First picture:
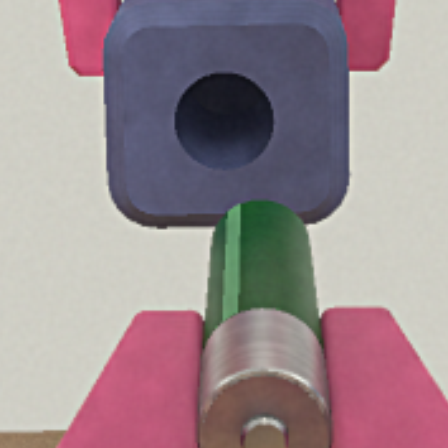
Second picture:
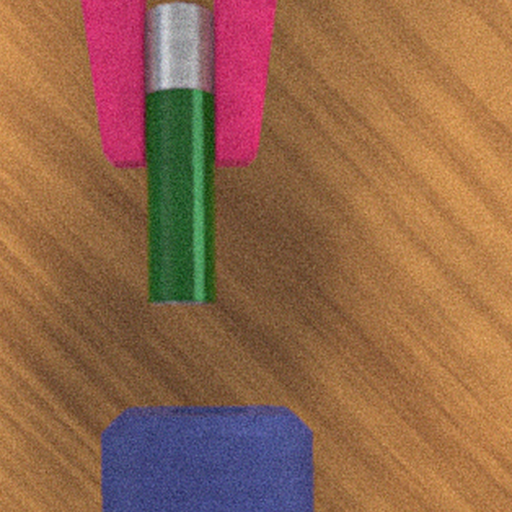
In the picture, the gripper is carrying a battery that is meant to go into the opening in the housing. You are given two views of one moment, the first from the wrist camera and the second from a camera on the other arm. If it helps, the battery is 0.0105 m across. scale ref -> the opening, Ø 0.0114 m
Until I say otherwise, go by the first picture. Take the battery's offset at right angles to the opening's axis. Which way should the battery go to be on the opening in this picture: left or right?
left

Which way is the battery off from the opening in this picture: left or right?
right

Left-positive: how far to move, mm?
4 mm

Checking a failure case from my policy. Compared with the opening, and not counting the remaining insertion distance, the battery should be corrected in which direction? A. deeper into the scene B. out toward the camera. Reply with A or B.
B

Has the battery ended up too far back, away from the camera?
Yes
